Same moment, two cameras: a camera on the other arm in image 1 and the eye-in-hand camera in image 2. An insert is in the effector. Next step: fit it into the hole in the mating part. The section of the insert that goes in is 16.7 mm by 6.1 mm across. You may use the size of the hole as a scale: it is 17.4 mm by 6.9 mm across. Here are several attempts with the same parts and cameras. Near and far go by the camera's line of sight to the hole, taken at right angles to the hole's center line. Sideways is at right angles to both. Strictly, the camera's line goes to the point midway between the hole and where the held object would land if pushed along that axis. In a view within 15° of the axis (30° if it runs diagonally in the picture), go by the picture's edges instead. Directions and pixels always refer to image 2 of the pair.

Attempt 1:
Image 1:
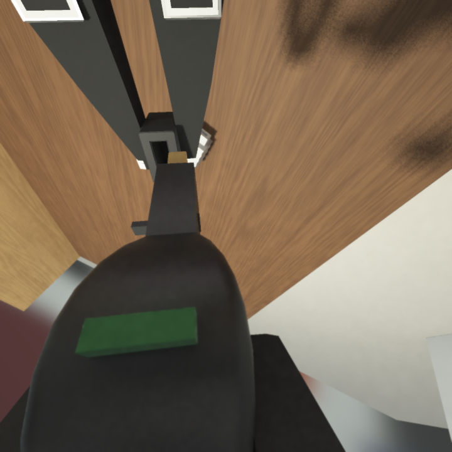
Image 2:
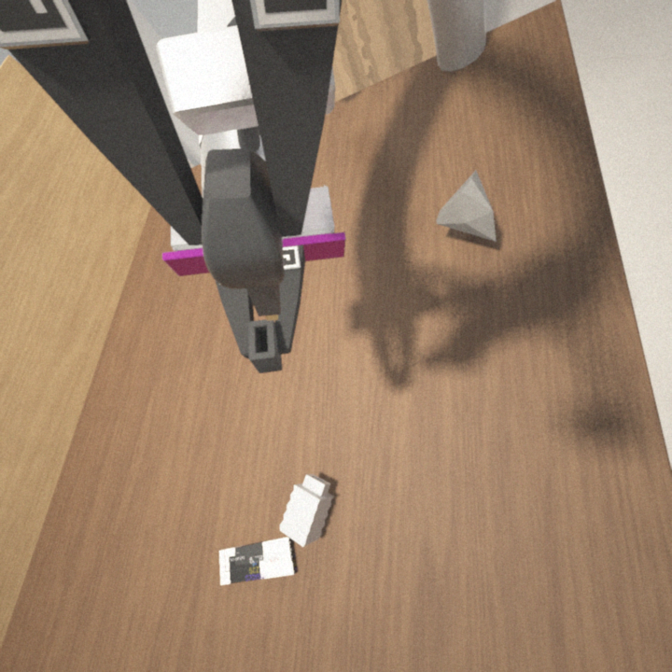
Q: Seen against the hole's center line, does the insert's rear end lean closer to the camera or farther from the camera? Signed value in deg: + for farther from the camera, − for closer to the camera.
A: -4

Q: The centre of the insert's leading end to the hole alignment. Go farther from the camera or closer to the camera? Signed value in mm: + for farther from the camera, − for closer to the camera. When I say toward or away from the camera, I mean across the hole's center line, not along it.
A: -3.4

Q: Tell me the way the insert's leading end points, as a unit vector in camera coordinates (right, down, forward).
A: [-0.03, 0.37, 0.93]

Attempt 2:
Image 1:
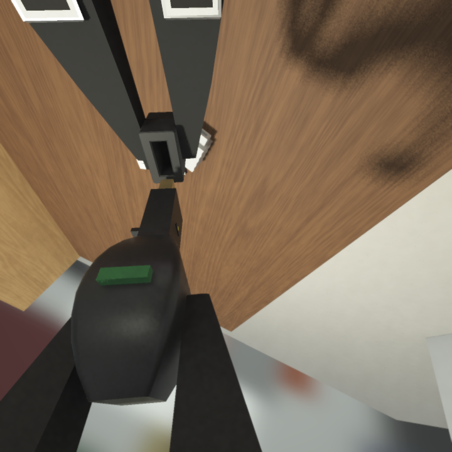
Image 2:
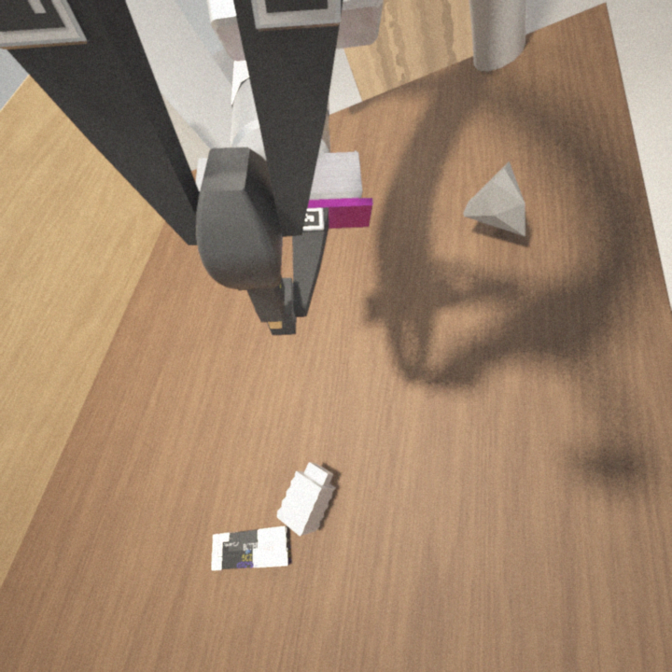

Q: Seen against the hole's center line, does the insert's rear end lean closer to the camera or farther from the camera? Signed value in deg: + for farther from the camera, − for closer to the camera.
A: +1

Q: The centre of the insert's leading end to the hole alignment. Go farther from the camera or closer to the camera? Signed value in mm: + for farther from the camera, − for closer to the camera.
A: +15.6

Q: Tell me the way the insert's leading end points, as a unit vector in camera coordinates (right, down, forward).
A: [0.02, 0.45, 0.90]

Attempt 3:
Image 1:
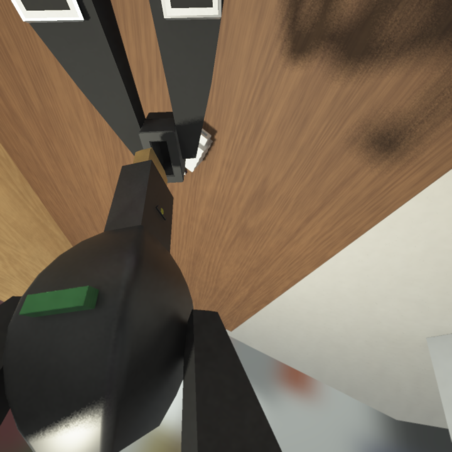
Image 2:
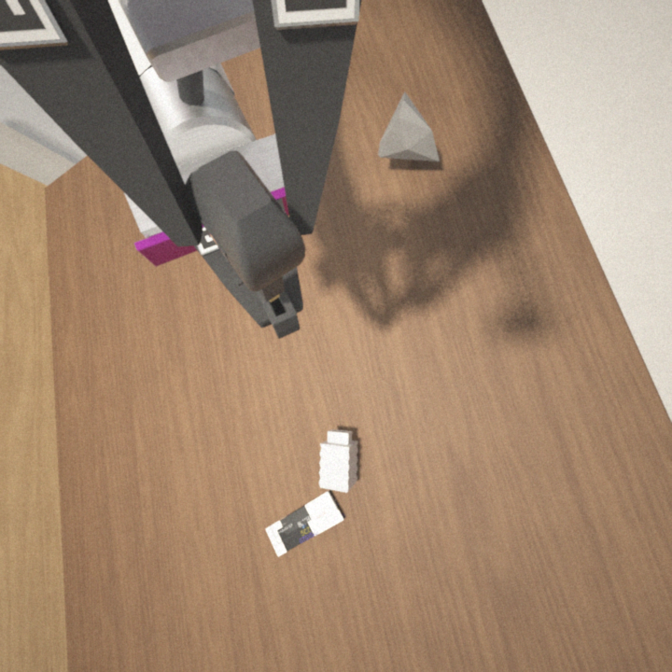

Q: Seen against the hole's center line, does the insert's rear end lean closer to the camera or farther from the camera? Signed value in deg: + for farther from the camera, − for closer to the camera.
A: -9

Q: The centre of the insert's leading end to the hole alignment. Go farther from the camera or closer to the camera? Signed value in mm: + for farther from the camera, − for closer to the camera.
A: -4.2

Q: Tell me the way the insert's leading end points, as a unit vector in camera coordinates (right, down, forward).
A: [-0.10, 0.18, 0.98]

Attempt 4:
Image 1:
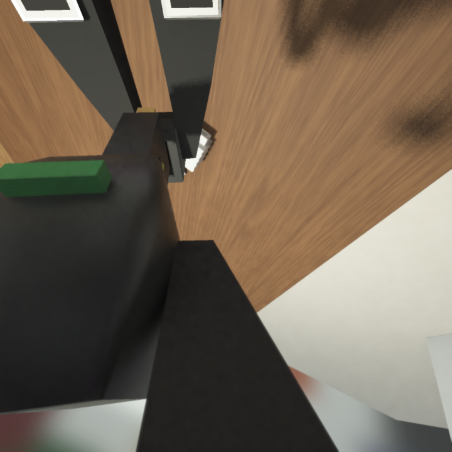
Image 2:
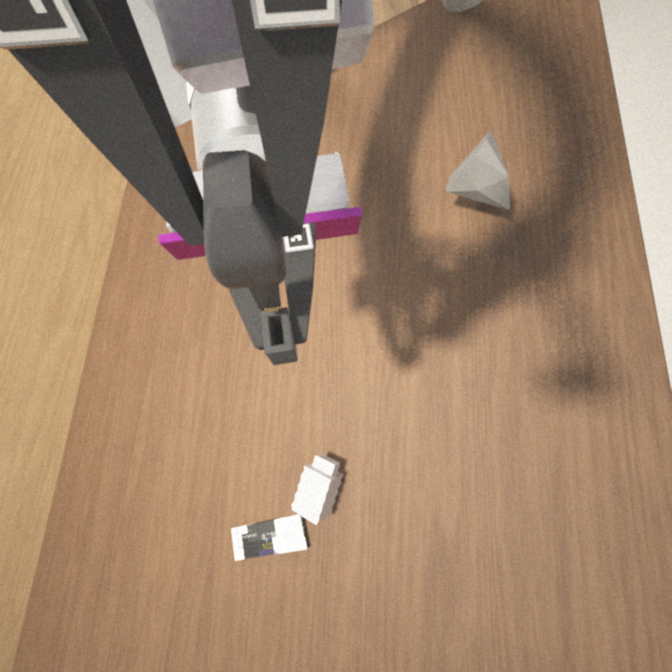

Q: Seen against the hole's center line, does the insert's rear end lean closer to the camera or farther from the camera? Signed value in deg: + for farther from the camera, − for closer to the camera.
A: -3

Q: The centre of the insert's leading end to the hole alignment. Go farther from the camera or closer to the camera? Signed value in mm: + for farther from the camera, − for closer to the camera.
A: -16.1

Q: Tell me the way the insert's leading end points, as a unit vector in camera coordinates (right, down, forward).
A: [-0.04, 0.28, 0.96]
